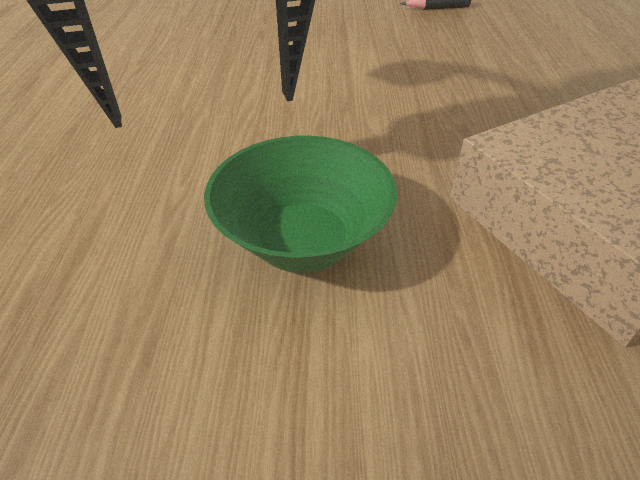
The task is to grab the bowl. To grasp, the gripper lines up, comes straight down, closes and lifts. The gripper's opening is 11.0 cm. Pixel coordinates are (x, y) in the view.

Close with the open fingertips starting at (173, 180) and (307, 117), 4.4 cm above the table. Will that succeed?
No
